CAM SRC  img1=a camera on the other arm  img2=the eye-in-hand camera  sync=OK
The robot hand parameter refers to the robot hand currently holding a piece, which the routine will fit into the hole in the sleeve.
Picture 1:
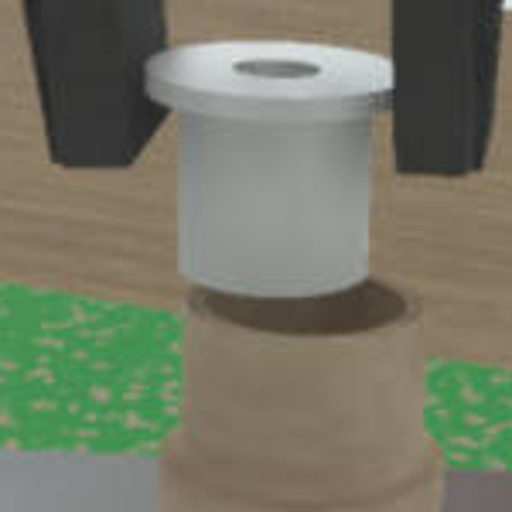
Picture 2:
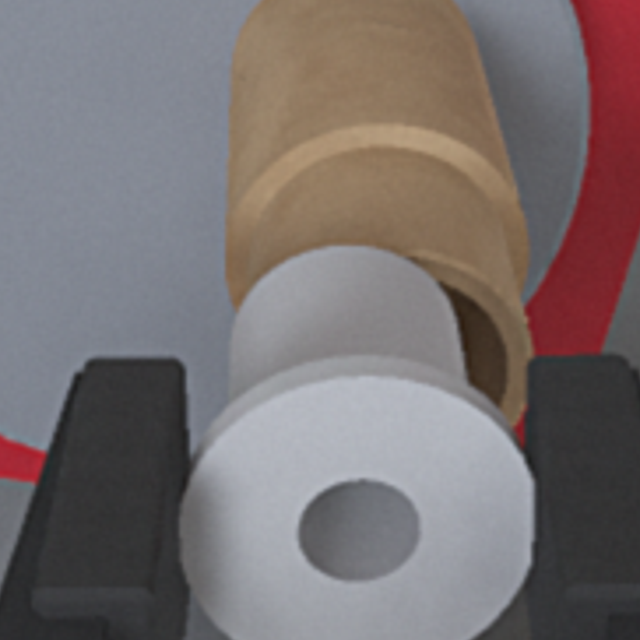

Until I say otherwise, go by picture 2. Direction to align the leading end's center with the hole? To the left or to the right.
Right

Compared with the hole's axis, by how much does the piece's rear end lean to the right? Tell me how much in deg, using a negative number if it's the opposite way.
0

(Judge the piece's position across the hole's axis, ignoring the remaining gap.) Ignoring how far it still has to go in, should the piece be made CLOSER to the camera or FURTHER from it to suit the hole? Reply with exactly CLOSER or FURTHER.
FURTHER

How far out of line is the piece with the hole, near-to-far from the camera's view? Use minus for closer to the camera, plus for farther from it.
-4.3 mm

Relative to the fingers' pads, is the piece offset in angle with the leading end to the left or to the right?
Left
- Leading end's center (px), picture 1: (273, 267)
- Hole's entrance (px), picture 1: (305, 301)
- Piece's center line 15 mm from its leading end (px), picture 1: (276, 102)
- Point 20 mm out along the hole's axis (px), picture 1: (311, 76)
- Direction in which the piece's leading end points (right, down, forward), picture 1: [-0.06, 0.93, 0.37]
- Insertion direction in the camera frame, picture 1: [-0.06, 0.93, 0.38]
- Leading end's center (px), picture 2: (344, 345)
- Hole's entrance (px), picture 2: (391, 376)
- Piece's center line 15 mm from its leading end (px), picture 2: (356, 495)
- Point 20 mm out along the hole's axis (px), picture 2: (417, 589)
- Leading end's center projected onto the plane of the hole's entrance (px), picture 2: (343, 332)
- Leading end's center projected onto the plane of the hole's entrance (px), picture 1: (273, 283)
